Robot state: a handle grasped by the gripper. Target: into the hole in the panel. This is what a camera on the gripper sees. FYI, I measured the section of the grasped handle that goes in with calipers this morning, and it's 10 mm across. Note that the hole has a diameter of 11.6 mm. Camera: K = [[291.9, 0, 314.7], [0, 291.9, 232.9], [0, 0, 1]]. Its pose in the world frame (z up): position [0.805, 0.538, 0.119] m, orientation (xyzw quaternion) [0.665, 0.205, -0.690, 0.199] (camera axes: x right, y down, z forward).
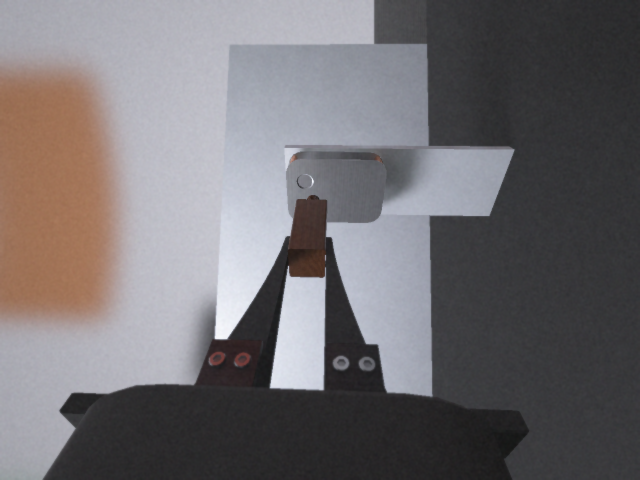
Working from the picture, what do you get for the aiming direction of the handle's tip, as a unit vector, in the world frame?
[-1.00, 0.01, -0.01]
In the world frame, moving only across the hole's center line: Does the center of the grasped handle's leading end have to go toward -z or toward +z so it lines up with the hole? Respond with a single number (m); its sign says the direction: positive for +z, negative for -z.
0.0077
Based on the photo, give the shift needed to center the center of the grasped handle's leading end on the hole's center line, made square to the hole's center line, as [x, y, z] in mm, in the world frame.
[0.0, 3.0, 7.7]
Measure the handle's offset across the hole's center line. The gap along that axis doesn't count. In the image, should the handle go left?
Yes
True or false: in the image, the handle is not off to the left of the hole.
True
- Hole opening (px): (305, 181)
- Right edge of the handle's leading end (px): (319, 201)
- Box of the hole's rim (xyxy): [297, 175, 312, 188]
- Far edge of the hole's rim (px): (304, 188)
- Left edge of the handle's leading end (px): (306, 199)
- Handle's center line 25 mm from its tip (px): (311, 217)
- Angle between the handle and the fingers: 0°
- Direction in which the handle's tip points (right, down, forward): [0.04, -0.56, 0.83]
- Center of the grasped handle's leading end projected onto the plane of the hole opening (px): (314, 185)
